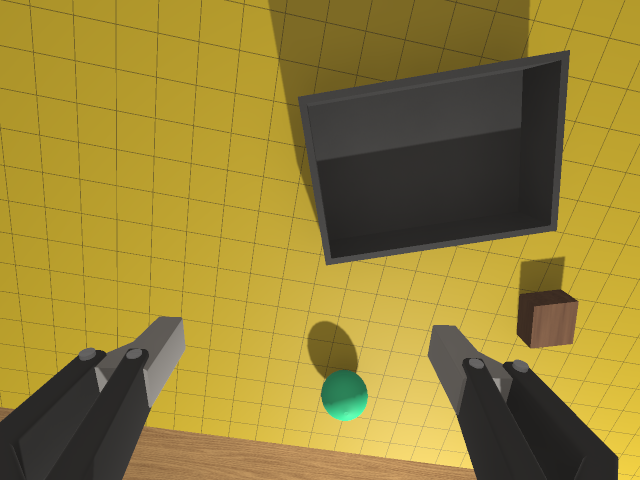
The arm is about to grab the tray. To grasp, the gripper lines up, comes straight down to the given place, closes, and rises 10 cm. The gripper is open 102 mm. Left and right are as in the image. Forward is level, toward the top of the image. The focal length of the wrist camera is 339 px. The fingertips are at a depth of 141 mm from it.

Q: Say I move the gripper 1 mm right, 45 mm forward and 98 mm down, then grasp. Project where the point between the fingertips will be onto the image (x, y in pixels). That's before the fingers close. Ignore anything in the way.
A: [312, 187]

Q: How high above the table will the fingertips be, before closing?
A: 13 mm

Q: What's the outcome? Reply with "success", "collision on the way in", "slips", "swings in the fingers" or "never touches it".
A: success

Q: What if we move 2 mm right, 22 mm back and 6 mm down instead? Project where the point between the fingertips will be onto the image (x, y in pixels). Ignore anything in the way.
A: [313, 371]

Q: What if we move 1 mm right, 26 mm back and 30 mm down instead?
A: [311, 345]

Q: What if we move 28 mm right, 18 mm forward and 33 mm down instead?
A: [366, 266]

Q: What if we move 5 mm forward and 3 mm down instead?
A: [308, 322]

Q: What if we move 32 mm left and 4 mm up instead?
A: [229, 343]

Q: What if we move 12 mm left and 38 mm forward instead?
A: [276, 251]

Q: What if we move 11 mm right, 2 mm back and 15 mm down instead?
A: [332, 320]

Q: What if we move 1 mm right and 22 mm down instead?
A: [312, 309]
